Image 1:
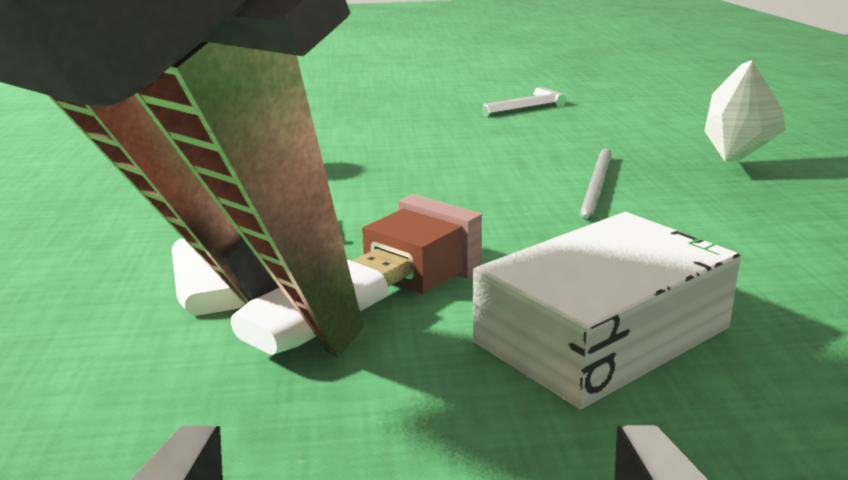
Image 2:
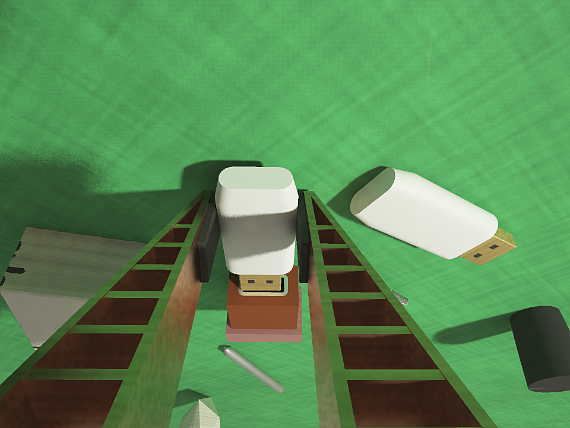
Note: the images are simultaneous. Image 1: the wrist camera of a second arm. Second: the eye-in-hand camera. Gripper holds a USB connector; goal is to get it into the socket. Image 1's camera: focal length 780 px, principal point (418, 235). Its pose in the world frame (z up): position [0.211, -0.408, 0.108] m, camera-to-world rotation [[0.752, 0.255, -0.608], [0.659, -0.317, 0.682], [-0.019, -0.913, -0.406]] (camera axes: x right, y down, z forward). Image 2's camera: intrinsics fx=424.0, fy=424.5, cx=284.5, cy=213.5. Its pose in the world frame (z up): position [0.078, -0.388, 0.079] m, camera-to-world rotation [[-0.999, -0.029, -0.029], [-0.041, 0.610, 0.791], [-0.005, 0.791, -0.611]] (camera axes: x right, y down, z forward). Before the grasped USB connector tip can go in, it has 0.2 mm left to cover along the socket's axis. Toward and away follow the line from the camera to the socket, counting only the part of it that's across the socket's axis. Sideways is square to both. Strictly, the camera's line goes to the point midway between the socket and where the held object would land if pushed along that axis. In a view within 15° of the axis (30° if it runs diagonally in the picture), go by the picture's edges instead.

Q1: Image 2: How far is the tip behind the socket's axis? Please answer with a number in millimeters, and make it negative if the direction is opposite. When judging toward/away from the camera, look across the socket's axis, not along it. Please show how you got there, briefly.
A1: Image 2: tip at (261, 284), socket at (263, 284)
Image 1: tip at (393, 261), socket at (391, 260)
Let g be the gap along the axis, d the offset away from image 2's camera, and s the offset to the right in image 2
s ≈ -0.7 mm
In image 2 it looks 0.2 mm out along the axis: 0.47 g + 0.88 d + 0.01 s = 0.2
In image 1 it looks -0.2 mm out along the axis: 0.75 g + 0.34 d + 0.57 s = -0.2
Solving: g = 0.2 mm, d = 0.1 mm
So: 0.1

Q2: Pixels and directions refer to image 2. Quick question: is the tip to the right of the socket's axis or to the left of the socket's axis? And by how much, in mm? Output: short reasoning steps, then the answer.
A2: Tip at (261, 284), socket at (263, 284)
Gap along the axis ≈ 0.2 mm
Pushed straight in, it lands at (261, 284)
Its miss has a component of 2.3 px to the left
Scale that way ≈ 3.3 px/mm
Offset = 2.3 / 3.3 = 0.7 mm
So: Left, 0.7 mm

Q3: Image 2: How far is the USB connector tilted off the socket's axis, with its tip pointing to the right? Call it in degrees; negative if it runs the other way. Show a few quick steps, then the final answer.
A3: Tip at (261, 284)
30 mm back along its center line: (258, 225)
If it were straight, that would be at (257, 225)
The difference has a component of 0.9 px to the right
At about 4.05 px/mm, that's 0.9 / 4.05 = 0.2 mm
Its back end leans asin(0.2 / 30) = 0° that way
So: 0

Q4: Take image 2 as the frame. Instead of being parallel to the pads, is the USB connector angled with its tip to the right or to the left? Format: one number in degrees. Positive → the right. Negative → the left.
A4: 0

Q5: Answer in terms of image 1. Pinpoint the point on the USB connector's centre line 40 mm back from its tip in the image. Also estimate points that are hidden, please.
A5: (278, 320)

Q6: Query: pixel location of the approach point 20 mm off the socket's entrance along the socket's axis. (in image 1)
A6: (339, 287)

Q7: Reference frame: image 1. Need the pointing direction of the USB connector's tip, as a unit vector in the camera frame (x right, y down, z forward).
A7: [0.64, -0.32, 0.69]

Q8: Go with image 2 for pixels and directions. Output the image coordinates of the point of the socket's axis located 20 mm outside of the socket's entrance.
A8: (261, 248)

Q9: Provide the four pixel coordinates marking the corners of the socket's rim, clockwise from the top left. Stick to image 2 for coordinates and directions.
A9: (243, 276), (284, 277), (284, 292), (242, 292)

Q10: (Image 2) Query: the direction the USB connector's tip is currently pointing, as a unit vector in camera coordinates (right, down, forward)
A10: [-0.02, 0.61, 0.79]

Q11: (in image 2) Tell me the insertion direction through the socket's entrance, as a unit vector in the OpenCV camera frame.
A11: [-0.01, 0.61, 0.79]

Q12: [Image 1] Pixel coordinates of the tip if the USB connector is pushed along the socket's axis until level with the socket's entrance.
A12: (393, 261)
